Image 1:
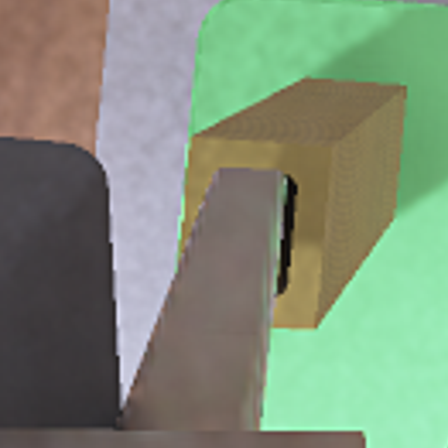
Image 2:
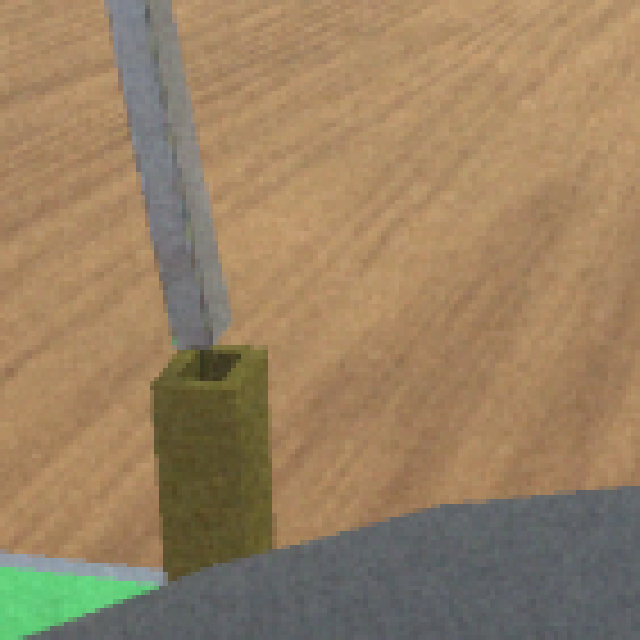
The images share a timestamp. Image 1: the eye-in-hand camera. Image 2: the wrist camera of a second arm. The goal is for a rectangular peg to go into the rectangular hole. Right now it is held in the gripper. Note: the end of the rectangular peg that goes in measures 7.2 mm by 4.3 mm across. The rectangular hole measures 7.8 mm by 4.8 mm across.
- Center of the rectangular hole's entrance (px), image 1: (253, 234)
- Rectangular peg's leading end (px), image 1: (245, 227)
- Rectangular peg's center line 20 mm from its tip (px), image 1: (229, 299)
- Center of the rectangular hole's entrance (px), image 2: (210, 365)
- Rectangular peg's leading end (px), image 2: (204, 337)
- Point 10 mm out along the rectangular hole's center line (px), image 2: (205, 269)
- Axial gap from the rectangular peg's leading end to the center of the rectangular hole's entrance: 3.4 mm
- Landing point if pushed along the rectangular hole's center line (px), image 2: (206, 369)
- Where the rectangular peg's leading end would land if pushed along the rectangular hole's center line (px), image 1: (256, 217)

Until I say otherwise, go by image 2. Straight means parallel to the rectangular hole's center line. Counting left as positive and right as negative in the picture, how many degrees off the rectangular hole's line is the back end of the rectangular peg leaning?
9°

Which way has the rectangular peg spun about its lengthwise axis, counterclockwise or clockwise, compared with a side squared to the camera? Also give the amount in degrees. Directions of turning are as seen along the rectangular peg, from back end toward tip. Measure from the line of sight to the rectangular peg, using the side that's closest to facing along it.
Unclear from this view: somewhere between 46 degrees clockwise and 17 degrees clockwise. I'd look again from closer, or from another side.

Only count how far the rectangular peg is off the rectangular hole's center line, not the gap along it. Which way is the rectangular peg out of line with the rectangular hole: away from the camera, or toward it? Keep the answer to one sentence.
It is out of line toward the camera.

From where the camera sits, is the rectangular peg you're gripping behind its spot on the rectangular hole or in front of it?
In front

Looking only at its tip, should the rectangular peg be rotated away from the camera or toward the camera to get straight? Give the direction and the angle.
Away from the camera, 3°

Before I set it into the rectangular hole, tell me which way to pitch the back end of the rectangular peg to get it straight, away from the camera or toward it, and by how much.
Toward the camera by 3°
